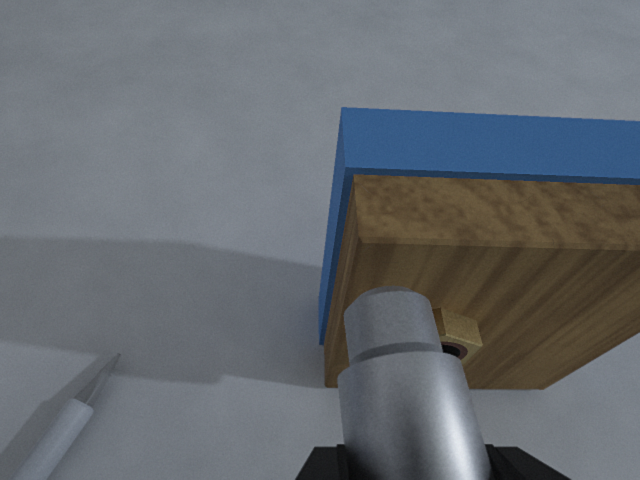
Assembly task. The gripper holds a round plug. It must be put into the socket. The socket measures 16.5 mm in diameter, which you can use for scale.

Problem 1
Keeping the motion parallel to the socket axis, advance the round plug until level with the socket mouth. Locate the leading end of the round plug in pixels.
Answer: (381, 277)
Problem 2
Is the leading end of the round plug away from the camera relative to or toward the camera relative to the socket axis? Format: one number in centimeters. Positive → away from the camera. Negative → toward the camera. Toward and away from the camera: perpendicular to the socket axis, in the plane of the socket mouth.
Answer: -4.59
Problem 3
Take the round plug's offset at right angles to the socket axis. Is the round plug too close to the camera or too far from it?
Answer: Too close
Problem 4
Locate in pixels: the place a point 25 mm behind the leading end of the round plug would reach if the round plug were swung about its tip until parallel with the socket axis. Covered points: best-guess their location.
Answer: (401, 444)
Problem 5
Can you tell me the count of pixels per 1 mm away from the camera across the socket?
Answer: 1.3
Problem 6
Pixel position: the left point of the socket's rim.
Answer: (401, 358)
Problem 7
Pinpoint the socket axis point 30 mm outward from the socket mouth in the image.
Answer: (452, 477)
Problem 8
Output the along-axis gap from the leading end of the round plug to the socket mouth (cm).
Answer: 0.50 cm
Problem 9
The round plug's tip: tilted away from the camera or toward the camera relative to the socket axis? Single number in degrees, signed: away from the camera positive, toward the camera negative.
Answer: -2
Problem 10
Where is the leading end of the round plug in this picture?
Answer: (384, 300)
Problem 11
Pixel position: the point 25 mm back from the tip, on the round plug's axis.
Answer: (411, 444)
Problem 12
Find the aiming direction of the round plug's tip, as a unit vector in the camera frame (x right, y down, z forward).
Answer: [-0.08, -0.81, 0.58]
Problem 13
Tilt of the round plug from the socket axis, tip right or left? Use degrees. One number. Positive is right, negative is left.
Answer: -4
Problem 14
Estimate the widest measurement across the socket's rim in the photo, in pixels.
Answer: 59 px
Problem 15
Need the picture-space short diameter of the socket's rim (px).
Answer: 21 px
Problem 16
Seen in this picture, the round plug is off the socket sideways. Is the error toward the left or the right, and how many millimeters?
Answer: Toward the left, 8.3 mm
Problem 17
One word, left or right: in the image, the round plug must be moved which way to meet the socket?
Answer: right
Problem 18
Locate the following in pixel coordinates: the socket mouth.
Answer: (430, 355)
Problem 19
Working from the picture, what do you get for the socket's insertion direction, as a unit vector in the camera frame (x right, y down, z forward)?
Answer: [-0.01, -0.80, 0.60]
